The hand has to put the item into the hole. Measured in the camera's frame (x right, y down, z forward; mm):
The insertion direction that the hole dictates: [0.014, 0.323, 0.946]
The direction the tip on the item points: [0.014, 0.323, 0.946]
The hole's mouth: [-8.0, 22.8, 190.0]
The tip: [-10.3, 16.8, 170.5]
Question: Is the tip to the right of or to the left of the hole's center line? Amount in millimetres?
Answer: 2 mm left
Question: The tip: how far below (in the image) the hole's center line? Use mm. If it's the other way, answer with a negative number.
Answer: 1
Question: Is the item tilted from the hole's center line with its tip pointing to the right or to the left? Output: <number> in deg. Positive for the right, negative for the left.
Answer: 0
